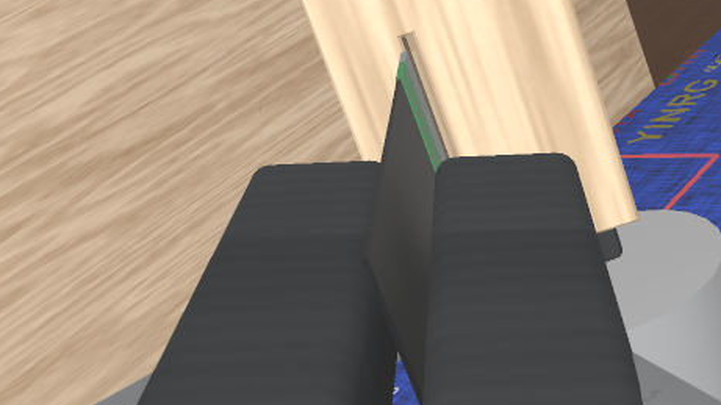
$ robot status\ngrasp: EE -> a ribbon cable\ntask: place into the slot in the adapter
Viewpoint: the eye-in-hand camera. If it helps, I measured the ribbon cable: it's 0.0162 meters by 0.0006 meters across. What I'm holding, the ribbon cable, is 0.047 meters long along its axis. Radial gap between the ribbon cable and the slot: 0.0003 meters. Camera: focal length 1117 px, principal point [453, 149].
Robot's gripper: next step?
It's lined up and straight, so guide it straight in.
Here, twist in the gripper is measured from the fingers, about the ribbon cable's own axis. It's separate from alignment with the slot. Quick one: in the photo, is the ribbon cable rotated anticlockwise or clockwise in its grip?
It's rotated anticlockwise in its grip.
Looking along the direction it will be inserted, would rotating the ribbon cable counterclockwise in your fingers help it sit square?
No
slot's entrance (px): [435, 113]
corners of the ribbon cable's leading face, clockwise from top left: [401, 53], [407, 51], [462, 201], [456, 203]
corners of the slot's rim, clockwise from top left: [401, 38], [412, 34], [467, 185], [456, 189]
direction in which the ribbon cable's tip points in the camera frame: [0.00, -0.32, 0.95]
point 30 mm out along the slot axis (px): [428, 230]
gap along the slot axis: 4.9 mm
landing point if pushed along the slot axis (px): [433, 114]
